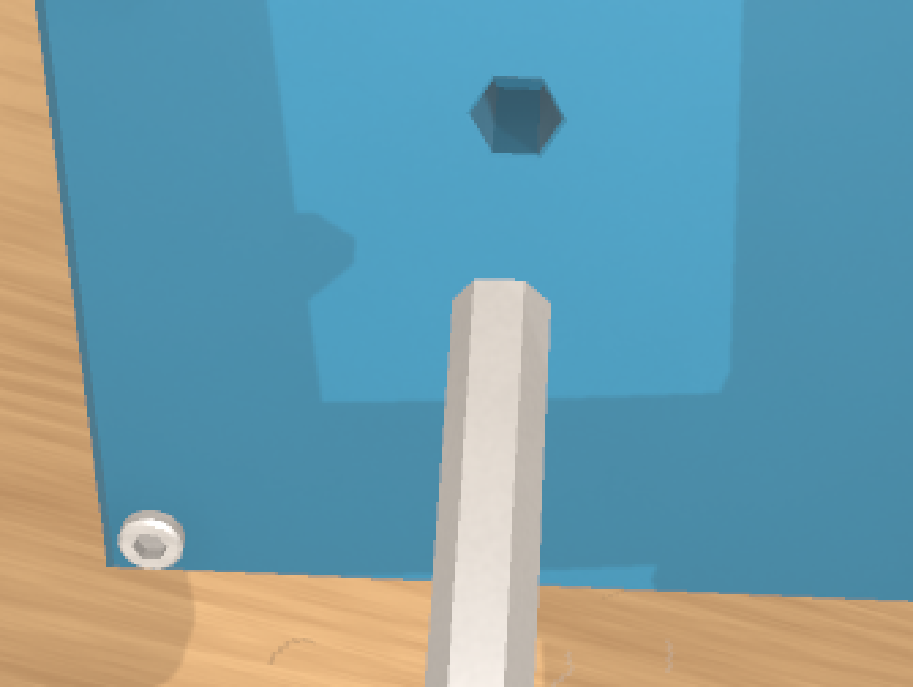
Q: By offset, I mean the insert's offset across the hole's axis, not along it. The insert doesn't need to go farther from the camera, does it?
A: No, it doesn't.
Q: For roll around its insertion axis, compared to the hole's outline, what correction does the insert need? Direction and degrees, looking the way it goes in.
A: Clockwise 3.3°
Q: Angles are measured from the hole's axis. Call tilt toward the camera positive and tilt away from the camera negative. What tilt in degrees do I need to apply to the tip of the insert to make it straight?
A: -29.2°
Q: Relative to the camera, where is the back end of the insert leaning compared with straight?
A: Away from the camera
